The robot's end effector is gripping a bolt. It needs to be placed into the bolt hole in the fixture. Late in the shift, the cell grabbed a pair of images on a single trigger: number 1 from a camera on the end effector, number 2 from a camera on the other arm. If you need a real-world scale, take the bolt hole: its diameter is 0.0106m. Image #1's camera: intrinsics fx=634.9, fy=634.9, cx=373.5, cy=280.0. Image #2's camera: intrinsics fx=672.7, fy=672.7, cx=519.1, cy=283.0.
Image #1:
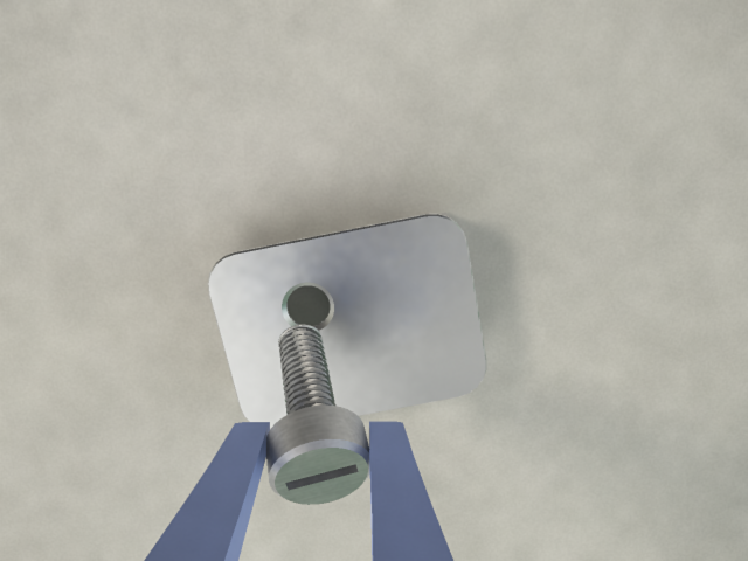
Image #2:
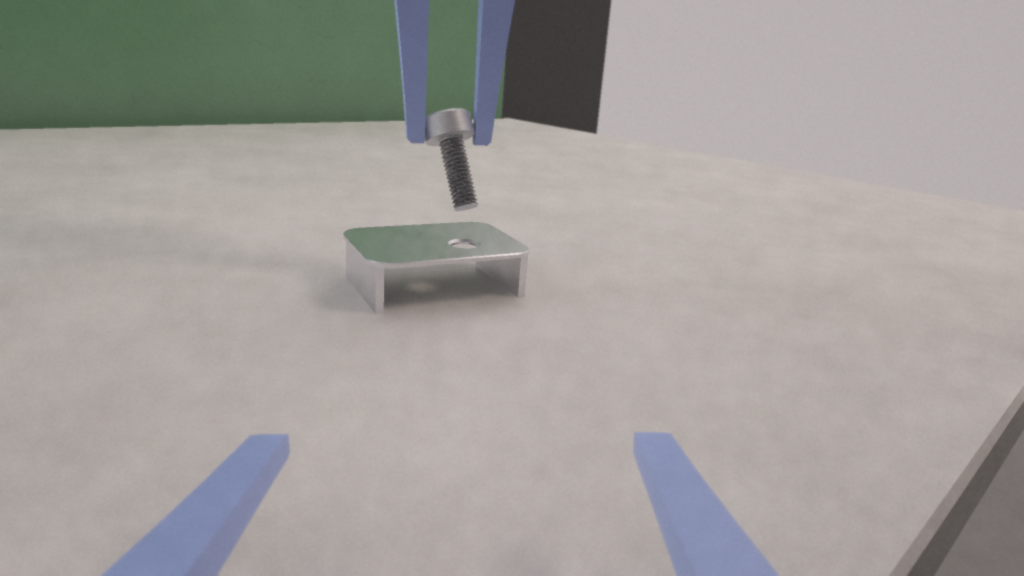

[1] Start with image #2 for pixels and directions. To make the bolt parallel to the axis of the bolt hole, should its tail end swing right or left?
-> right
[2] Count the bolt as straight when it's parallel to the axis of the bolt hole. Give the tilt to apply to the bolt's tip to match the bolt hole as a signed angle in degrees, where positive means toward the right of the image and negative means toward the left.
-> -16°
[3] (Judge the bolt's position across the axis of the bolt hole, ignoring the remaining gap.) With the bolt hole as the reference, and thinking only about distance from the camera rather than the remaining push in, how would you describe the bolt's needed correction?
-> Closer to the camera
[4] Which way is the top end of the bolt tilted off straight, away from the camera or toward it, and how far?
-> Away from the camera, 22 degrees
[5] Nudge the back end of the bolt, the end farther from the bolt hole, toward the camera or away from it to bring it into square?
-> Toward the camera
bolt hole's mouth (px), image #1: [308, 307]
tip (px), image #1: [300, 339]
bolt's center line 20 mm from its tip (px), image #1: [311, 408]
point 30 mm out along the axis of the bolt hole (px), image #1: [295, 352]
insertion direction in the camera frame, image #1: [-0.02, -0.25, 0.97]
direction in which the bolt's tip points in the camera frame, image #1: [-0.20, -0.62, 0.76]
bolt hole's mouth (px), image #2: [464, 243]
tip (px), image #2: [466, 208]
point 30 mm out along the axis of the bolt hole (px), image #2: [468, 164]
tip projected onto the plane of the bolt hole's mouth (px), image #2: [464, 240]
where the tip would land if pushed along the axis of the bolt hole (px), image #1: [305, 321]
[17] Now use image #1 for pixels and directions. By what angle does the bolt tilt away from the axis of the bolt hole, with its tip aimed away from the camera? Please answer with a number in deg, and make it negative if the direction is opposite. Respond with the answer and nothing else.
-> -21
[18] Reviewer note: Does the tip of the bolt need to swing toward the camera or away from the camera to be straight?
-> The tip needs to swing 21° away from the camera.
